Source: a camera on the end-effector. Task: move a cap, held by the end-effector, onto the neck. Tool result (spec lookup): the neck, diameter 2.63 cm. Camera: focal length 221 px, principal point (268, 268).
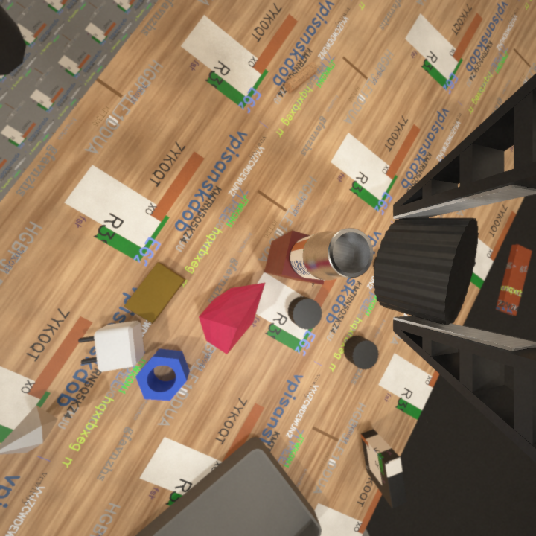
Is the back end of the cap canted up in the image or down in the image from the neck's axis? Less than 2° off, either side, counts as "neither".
Down
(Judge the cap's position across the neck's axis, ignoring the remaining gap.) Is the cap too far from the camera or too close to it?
Too close to the camera, by 4.4 mm.
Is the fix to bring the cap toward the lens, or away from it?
Away from the lens, 4.4 mm.
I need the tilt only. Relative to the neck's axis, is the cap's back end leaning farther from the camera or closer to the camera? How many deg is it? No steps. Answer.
27° farther
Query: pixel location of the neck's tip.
(351, 252)
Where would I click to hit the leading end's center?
(395, 263)
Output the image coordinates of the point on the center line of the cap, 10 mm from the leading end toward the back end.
(428, 268)
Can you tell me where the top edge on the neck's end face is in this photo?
(350, 228)
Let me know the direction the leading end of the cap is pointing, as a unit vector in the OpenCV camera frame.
[-0.63, -0.17, 0.76]
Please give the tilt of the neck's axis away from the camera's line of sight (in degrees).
33
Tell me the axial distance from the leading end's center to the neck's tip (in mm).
34.1
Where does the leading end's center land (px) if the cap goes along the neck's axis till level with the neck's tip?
(344, 265)
